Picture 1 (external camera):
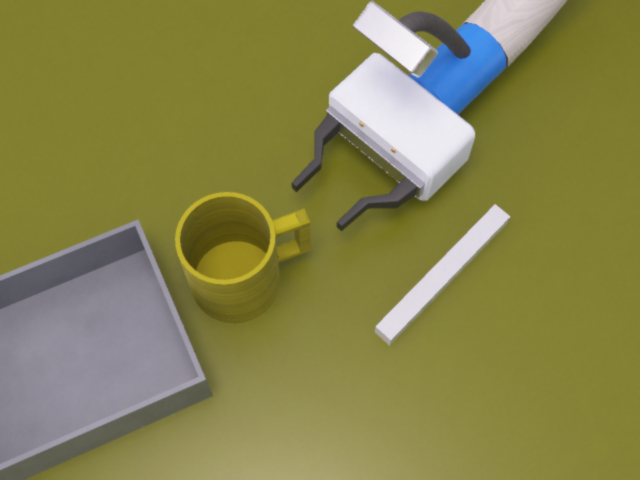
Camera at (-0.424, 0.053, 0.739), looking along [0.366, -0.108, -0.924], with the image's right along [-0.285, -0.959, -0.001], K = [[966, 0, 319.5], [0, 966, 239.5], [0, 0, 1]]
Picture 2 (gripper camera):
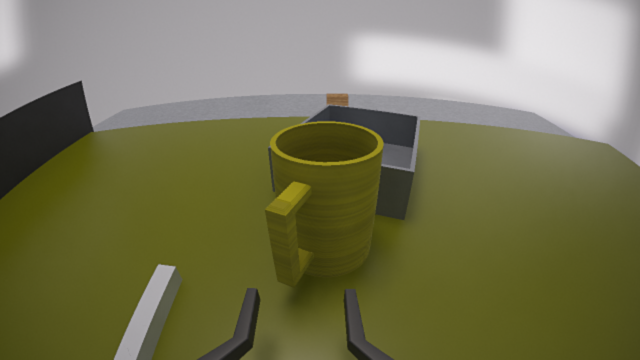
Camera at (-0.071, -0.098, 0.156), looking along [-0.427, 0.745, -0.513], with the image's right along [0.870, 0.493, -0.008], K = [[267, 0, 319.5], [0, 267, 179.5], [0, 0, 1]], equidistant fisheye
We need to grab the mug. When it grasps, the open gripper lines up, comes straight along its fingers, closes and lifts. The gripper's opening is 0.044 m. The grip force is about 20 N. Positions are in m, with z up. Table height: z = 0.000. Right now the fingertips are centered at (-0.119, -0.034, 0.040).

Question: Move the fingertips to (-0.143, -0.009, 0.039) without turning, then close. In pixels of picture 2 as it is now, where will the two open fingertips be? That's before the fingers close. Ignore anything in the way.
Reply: (253, 249) and (325, 250)

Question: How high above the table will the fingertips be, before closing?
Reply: 0.039 m

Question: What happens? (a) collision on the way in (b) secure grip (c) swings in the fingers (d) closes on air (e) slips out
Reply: b

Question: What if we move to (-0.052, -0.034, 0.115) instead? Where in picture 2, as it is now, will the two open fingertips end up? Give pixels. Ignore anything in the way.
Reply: (426, 226) and (547, 215)

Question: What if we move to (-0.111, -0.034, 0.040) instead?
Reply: (271, 301) and (358, 301)
